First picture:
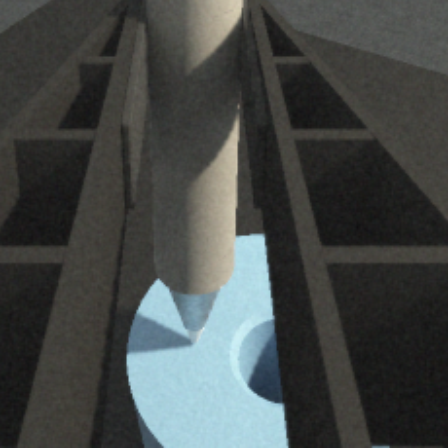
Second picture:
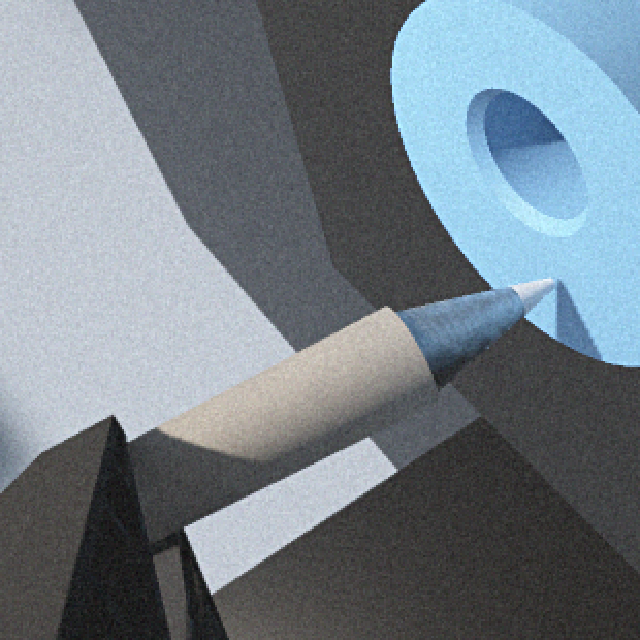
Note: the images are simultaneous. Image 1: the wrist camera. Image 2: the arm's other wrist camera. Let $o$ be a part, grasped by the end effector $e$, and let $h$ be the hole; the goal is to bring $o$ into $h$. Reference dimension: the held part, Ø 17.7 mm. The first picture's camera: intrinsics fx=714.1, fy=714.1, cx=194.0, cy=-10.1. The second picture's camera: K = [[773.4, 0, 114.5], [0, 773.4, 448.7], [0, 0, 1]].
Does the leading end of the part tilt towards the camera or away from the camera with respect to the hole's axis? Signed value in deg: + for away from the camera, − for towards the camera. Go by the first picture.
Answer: -7

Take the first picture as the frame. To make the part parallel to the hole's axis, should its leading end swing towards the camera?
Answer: No

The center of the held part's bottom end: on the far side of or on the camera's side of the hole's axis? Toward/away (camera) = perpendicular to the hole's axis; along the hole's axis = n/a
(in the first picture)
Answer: Far side

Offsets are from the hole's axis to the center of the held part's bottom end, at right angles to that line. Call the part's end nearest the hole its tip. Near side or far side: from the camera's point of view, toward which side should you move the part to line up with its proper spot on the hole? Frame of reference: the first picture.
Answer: Near side

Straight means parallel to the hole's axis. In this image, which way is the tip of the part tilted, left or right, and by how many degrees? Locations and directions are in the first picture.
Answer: Left, 5 degrees

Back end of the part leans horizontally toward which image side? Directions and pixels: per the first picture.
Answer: Right
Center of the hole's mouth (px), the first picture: (282, 354)
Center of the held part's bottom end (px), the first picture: (194, 340)
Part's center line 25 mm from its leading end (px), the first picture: (194, 258)
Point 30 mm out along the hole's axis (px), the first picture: (278, 267)
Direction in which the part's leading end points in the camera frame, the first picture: [0.00, 0.92, 0.40]
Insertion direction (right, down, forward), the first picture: [0.09, 0.86, 0.50]
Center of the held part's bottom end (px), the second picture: (552, 282)
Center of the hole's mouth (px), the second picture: (523, 165)
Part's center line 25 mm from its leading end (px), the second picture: (401, 359)
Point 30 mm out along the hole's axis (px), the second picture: (344, 290)
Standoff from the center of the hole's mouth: 1.2 mm
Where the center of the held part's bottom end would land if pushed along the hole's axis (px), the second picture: (558, 278)
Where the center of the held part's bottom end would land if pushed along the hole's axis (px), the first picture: (194, 343)

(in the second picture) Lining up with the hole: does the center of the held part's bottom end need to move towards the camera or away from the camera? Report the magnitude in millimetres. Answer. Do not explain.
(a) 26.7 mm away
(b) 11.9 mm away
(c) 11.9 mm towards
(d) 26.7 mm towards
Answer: c

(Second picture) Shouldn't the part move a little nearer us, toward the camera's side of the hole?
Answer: Yes
